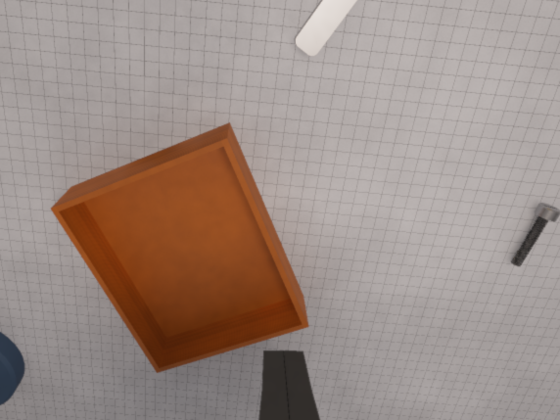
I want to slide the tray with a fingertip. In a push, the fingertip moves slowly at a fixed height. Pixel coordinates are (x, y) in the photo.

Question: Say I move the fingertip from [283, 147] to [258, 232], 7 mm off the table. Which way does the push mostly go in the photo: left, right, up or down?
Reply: down

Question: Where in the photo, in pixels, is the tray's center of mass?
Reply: [191, 252]

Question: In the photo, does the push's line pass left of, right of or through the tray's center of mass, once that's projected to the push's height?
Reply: Right of it

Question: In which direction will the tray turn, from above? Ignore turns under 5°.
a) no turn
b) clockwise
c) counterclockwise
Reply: b
